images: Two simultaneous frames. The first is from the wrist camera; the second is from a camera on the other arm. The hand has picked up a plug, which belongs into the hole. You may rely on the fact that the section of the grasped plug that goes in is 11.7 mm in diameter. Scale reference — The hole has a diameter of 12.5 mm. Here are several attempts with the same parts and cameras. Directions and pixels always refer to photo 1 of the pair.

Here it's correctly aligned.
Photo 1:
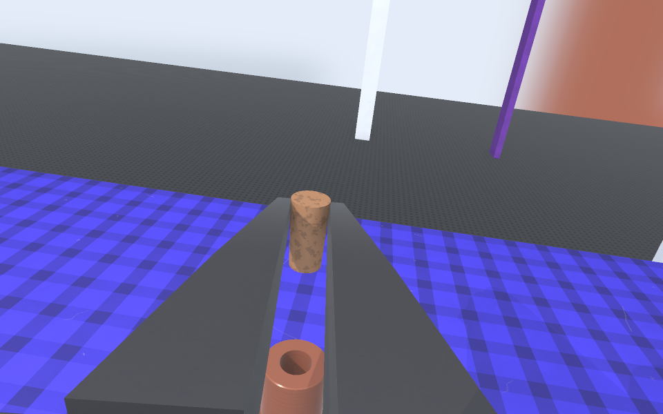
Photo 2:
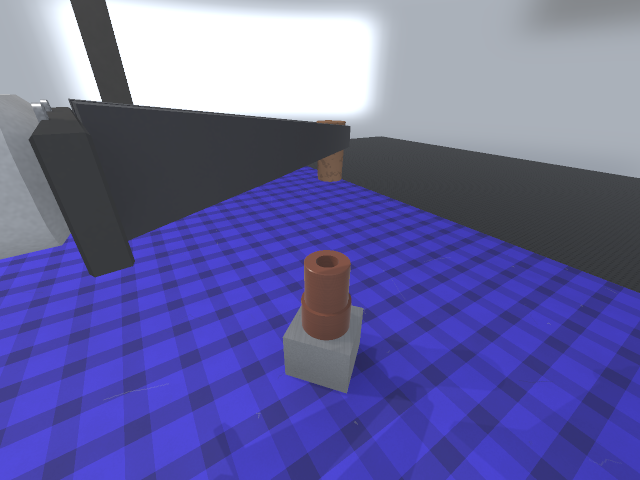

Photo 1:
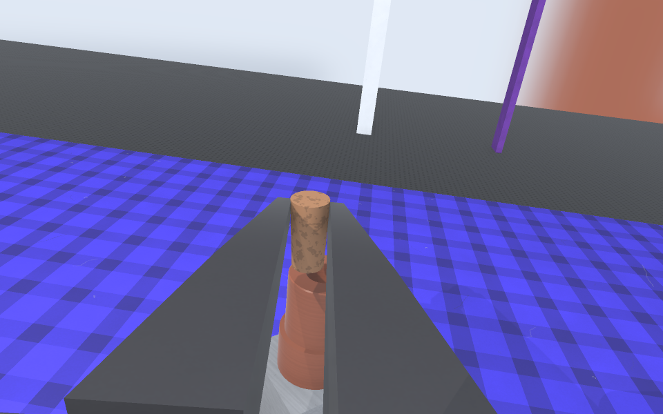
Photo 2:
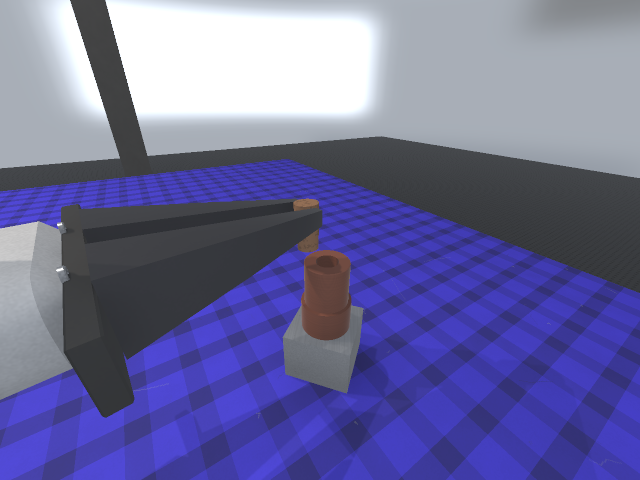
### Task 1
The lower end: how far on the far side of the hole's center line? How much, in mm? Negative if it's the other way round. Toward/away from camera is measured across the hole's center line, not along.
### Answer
-8
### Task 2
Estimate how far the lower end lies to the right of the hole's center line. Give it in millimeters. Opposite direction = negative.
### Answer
-6
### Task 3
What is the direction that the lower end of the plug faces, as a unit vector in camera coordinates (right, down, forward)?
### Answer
[-0.06, 0.90, 0.44]
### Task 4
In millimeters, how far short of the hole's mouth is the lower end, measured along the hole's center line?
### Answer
9 mm
